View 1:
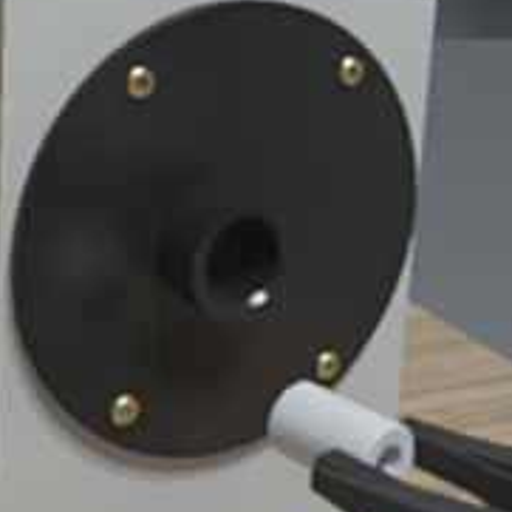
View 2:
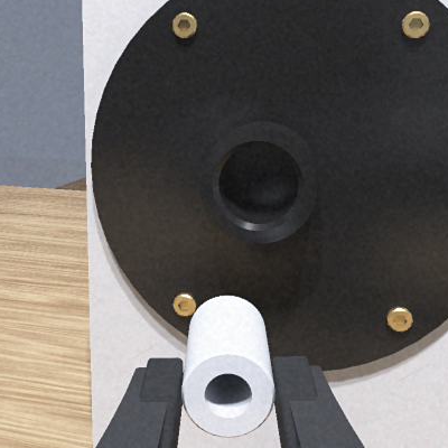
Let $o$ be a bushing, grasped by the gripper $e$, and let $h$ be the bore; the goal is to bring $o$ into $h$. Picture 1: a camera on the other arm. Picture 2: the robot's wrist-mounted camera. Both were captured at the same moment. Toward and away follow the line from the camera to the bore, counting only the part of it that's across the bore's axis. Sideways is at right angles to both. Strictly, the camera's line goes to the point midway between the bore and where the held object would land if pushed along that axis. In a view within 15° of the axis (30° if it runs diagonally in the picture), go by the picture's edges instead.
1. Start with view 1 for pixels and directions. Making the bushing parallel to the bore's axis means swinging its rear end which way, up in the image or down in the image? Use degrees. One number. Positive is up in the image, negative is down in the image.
-5
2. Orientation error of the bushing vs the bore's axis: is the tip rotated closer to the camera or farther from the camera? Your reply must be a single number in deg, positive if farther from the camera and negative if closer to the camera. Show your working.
If it were straight, the bushing would be seen about 44° from end-on
It's seen about 51° from end-on
Its rear end leans 51 - 44 = 7° farther from the camera, so its tip points closer to the camera
Final answer: -7
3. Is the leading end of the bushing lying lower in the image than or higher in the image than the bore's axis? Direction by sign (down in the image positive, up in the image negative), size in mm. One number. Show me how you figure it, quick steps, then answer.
Tip at [296, 418], bore at [247, 262]
Gap along the axis ≈ 25.8 mm
Pushed straight in, it lands at [227, 374]
Its miss has a component of 107.0 px down in the image
Scale that way ≈ 4.71 px/mm
Offset = 107.0 / 4.71 = 22.7 mm
Final answer: 22.7
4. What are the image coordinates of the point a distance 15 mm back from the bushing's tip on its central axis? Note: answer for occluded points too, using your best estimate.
[349, 444]
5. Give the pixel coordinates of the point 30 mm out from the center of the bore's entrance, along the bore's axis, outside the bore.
[330, 305]
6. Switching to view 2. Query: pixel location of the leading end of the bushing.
[227, 332]
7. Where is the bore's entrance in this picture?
[257, 186]
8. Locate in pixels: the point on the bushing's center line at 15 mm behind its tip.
[227, 366]
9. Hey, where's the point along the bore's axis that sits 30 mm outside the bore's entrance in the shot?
[241, 215]
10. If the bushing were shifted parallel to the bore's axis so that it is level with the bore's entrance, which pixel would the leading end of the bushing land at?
[242, 289]
